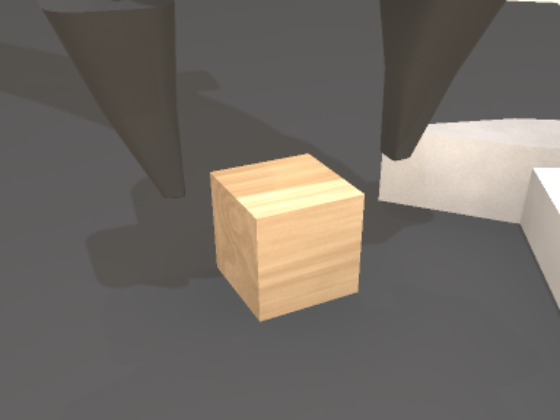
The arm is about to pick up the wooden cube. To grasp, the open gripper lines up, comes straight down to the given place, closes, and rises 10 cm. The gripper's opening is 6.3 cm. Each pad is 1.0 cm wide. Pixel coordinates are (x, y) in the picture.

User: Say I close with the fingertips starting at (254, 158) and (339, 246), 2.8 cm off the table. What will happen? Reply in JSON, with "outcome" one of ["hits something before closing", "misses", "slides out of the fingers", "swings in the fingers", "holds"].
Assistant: {"outcome": "holds"}
